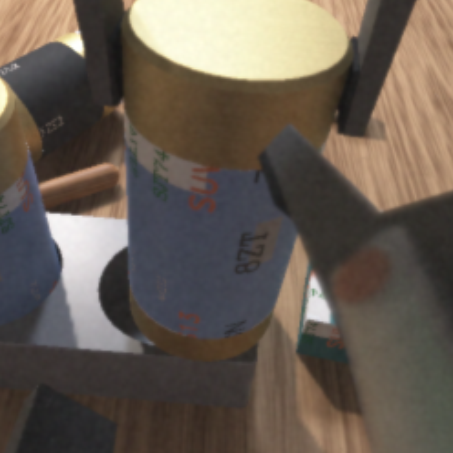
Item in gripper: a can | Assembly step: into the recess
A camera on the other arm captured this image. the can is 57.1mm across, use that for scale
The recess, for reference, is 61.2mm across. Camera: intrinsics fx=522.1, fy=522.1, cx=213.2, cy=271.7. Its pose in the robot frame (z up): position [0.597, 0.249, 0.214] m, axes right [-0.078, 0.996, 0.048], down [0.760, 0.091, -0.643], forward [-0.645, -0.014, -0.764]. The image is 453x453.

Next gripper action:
Tilt the can's rear end 3° left, pivoting on its leading end. Move the can 13.2 mm left and 14.6 mm away from the camera. Then slide it straight in.
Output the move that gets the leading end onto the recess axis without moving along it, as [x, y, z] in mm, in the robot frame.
[-13.1, -14.7, 0.0]
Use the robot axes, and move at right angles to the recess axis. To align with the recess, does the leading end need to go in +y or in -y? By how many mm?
14.7 mm -y
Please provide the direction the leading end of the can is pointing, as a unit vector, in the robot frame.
[0.02, -0.05, -1.00]
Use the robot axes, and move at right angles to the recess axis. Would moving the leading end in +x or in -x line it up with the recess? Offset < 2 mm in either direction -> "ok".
-x
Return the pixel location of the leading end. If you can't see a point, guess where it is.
(201, 302)
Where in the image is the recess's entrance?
(170, 285)
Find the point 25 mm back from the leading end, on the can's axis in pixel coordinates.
(207, 261)
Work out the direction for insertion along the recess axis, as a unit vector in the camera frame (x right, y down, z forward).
[-0.05, 0.64, 0.76]
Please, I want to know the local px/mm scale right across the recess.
2.3
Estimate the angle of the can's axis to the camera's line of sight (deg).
38
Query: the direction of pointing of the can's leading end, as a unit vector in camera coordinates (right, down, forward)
[-0.10, 0.65, 0.75]
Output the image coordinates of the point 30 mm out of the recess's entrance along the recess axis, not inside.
(168, 236)
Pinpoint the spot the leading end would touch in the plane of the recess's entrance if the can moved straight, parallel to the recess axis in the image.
(201, 313)
